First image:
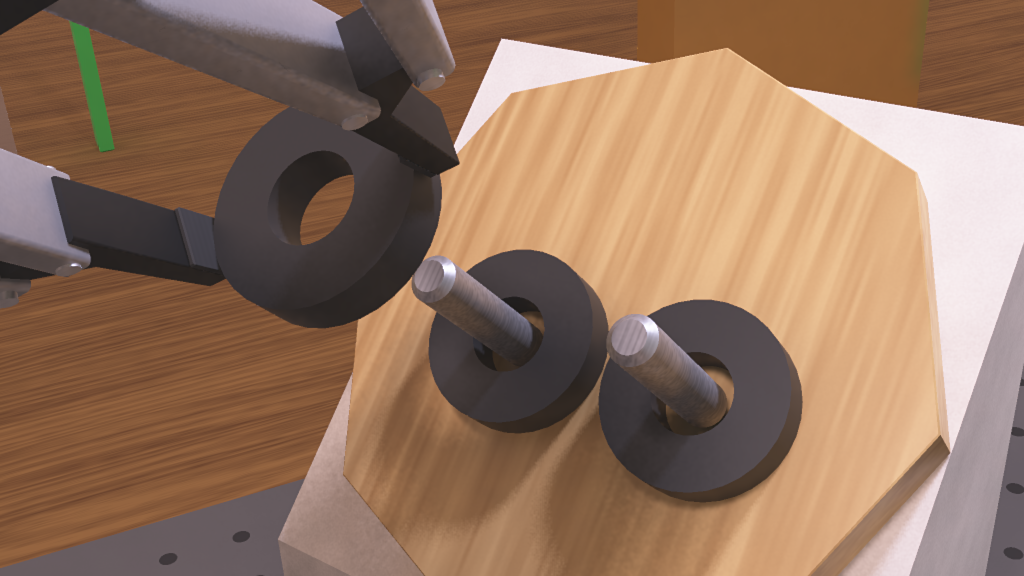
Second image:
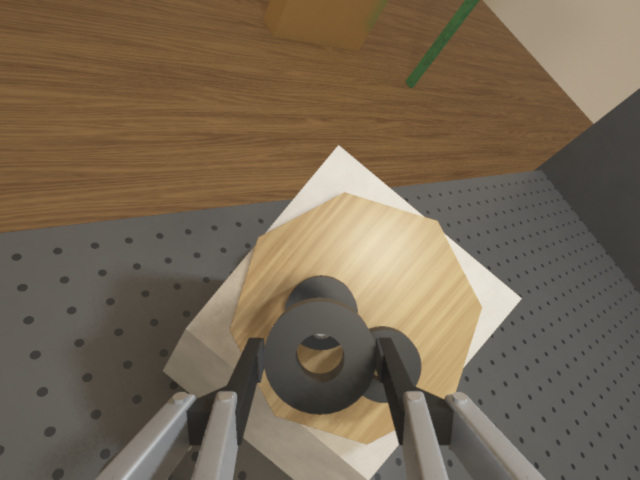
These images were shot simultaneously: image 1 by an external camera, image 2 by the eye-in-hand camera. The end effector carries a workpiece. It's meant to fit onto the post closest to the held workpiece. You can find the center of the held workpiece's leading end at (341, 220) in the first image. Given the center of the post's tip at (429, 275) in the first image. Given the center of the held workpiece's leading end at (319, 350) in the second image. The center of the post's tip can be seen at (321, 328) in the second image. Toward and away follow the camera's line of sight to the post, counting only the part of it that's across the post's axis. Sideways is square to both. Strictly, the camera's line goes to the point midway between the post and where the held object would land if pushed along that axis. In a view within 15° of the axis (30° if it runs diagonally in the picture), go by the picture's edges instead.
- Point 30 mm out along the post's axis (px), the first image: (362, 227)
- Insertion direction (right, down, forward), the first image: [0.43, 0.35, 0.83]
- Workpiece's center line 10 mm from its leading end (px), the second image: (319, 356)
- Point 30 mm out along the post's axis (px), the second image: (321, 343)
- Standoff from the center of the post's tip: 37.4 mm
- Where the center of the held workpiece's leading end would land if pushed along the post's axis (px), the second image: (319, 331)
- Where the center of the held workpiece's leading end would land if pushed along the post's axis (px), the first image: (427, 281)

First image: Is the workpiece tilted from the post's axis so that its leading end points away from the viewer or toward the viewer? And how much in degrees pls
0°

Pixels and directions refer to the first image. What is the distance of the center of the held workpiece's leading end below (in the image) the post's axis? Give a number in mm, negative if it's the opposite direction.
1.4

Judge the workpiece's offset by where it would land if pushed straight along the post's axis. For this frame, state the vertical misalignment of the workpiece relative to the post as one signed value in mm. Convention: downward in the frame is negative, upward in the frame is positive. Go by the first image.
-1.4 mm

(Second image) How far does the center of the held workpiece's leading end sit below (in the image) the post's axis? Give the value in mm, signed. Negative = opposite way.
1.2

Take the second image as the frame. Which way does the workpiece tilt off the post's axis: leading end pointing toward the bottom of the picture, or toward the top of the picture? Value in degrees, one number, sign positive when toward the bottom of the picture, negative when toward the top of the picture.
0
